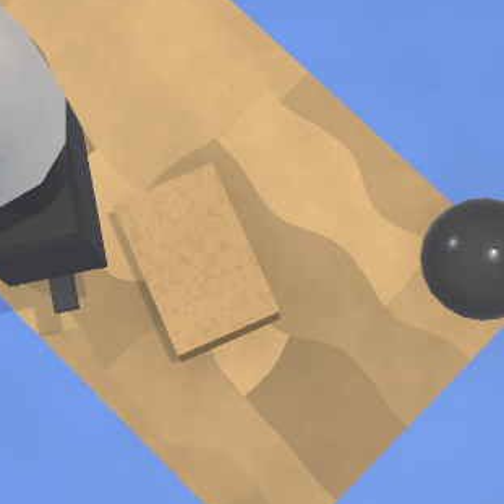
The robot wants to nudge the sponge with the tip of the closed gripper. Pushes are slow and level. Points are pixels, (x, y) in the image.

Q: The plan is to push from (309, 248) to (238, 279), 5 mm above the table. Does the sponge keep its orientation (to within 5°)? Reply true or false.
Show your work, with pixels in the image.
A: In the image, it goes mostly left.
The center of mass is at (197, 262).
The push's line passes below the center of mass.
Pushing left, below the center of mass, turns it clockwise.
Answer: false
